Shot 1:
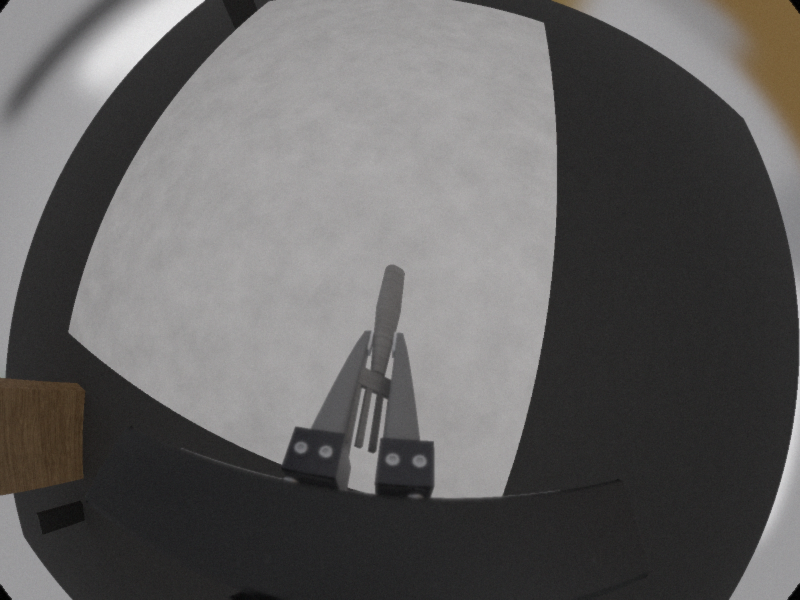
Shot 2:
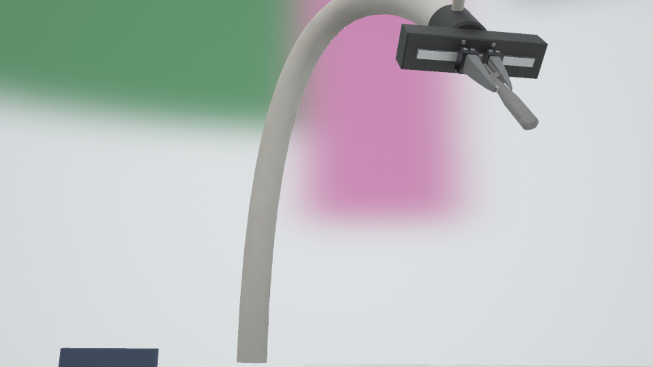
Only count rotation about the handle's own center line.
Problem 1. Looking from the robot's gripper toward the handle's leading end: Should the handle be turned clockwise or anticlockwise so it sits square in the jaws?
Anticlockwise

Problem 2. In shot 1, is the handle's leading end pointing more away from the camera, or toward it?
Away

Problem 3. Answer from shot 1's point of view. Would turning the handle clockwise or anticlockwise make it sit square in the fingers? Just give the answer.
Anticlockwise
